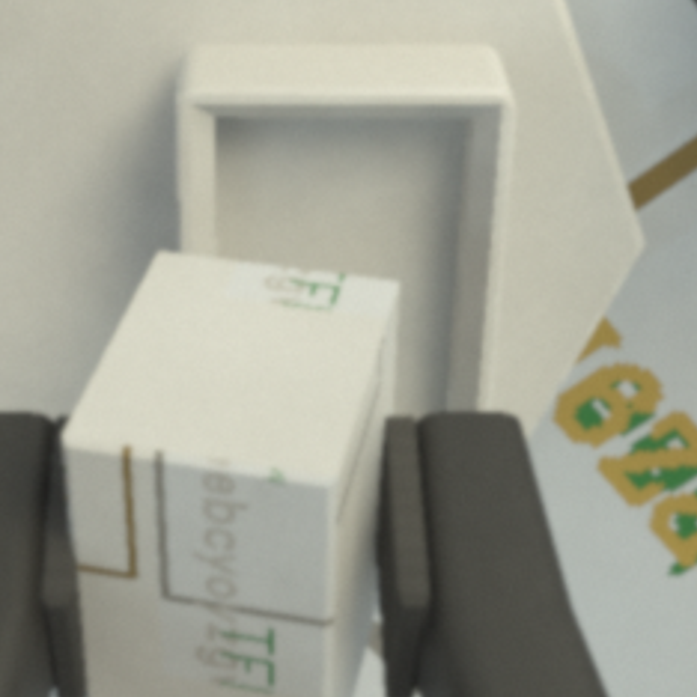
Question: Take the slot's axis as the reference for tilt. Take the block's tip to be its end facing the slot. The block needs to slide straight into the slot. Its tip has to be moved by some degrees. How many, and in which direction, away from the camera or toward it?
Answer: 4.7 degrees, away from the camera.
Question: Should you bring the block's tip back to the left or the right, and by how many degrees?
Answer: The left, 14.6°
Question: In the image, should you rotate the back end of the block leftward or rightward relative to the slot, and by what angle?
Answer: Rightward, 14.6°
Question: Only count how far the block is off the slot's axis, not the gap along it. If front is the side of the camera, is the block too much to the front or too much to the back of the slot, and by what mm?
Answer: Too much to the back, 3.6 mm.
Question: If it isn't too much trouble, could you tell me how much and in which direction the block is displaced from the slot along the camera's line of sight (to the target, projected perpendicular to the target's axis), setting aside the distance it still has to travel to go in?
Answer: 3.6 mm away from the camera
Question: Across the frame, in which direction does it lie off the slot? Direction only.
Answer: left
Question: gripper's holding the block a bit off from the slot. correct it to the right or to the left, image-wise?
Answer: to the right
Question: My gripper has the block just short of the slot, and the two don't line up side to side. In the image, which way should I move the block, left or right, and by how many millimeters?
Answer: Right, 6.0 mm
